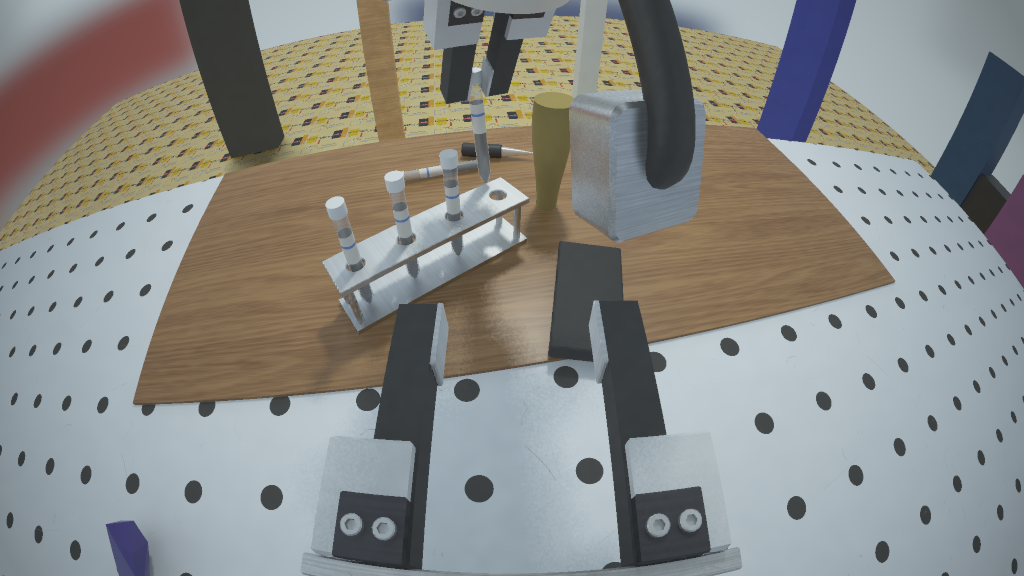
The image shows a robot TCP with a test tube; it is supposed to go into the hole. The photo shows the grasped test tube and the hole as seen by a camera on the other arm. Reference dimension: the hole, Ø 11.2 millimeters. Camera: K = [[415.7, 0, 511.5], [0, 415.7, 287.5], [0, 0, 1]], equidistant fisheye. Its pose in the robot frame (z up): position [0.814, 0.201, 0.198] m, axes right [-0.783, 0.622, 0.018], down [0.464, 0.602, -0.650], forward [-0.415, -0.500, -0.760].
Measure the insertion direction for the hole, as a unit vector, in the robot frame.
[0.00, 0.00, -1.00]
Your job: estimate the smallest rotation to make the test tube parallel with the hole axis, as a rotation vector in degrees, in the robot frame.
[-4, -2, 0]
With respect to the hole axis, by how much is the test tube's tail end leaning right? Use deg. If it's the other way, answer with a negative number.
-4
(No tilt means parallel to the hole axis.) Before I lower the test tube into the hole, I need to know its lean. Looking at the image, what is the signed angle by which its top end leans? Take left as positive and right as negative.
4°
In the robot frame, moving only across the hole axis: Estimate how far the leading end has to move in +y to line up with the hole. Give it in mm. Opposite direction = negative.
14.8
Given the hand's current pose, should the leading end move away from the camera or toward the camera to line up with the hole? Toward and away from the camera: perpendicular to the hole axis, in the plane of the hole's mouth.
toward
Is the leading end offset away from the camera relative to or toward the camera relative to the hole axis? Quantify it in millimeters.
away, 12.5 mm
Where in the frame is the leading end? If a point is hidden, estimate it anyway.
(486, 183)
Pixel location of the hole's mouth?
(497, 194)
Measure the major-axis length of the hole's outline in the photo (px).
17 px
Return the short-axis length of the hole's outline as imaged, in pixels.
10 px
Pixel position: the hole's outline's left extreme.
(489, 195)
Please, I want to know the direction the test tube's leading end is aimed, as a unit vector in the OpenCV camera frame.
[0.06, 0.67, 0.74]
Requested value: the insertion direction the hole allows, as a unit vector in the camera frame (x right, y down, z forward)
[-0.02, 0.65, 0.76]
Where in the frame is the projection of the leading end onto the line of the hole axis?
(497, 193)
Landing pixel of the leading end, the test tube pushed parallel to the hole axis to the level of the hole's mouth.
(486, 184)
